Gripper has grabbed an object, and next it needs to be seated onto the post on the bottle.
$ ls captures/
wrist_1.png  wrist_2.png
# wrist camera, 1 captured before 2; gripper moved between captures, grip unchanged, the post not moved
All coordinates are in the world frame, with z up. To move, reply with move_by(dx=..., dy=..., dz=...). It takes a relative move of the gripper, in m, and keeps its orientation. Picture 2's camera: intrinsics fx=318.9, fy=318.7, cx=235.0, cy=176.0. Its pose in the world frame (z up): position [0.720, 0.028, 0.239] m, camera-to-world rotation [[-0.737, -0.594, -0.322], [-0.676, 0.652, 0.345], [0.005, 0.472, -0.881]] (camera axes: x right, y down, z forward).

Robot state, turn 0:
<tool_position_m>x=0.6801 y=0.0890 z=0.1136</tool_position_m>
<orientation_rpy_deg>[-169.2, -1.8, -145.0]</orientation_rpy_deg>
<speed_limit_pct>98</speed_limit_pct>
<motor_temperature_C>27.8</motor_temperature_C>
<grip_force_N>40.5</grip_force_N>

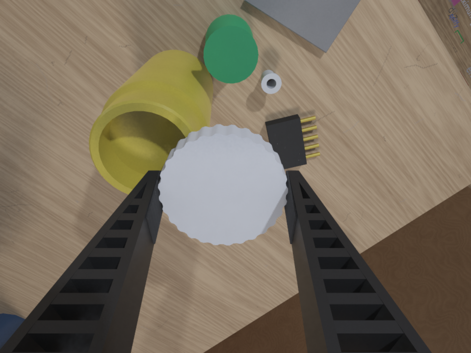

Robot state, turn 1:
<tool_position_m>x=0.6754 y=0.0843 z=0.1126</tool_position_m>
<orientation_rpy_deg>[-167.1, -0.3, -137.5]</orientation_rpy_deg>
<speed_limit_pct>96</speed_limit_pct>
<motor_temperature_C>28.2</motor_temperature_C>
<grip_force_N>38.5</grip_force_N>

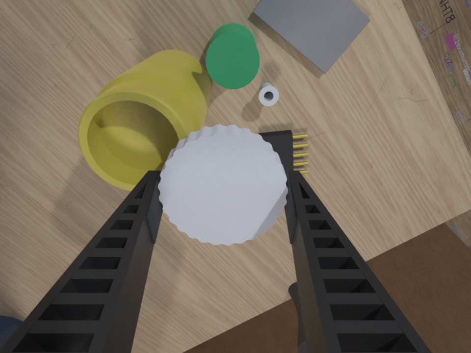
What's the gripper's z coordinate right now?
0.1126
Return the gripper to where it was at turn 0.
move_by(dx=0.0047, dy=0.0047, dz=0.0010)
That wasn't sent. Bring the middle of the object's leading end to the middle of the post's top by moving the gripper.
move_by(dx=0.0403, dy=0.0136, dz=-0.0019)
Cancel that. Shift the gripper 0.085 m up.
move_by(dx=0.0000, dy=0.0000, dz=0.0850)
